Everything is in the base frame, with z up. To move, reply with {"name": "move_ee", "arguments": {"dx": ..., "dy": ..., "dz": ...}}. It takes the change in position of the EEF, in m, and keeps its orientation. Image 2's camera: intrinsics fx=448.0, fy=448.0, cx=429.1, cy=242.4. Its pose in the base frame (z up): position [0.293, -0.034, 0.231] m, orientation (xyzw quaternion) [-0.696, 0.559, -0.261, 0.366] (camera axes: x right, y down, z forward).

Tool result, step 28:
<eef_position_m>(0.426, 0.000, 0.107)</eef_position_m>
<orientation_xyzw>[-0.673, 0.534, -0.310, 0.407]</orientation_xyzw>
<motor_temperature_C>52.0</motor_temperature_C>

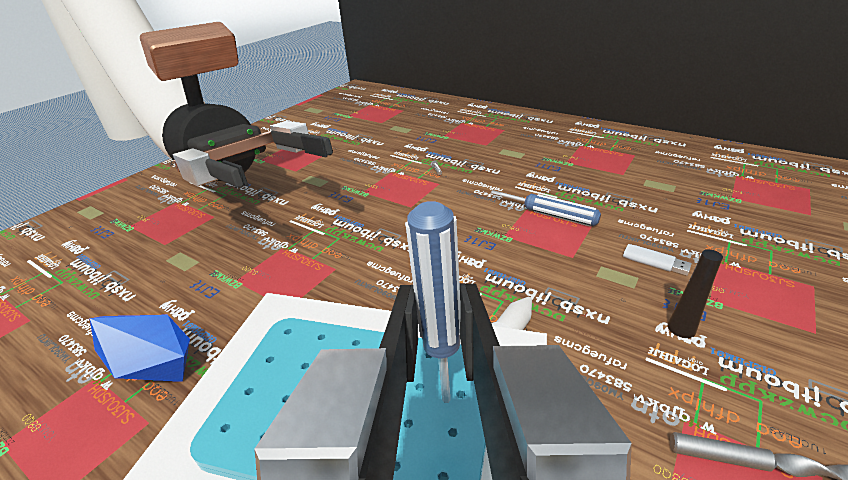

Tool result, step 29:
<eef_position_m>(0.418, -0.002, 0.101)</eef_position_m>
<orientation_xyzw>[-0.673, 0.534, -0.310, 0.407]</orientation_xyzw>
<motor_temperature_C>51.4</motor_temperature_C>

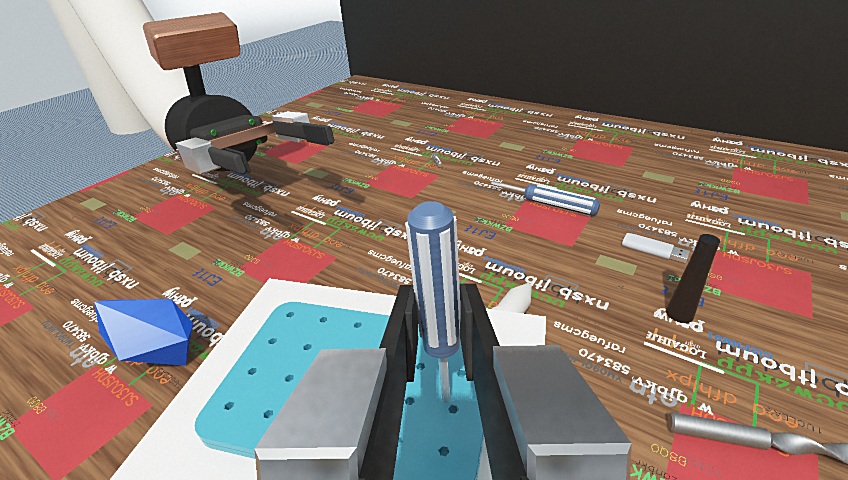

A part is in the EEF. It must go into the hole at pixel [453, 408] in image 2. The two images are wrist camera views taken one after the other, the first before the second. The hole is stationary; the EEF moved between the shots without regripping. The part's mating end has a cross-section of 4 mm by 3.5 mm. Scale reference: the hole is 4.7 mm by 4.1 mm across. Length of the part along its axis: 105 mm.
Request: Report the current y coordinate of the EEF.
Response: -0.002 m
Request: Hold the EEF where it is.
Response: {"name": "move_ee", "arguments": {"dx": 0.000, "dy": 0.000, "dz": 0.000}}
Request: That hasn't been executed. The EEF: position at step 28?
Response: (0.426, 0.000, 0.107)
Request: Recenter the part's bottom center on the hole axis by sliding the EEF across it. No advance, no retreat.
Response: {"name": "move_ee", "arguments": {"dx": -0.002, "dy": -0.004, "dz": 0.000}}
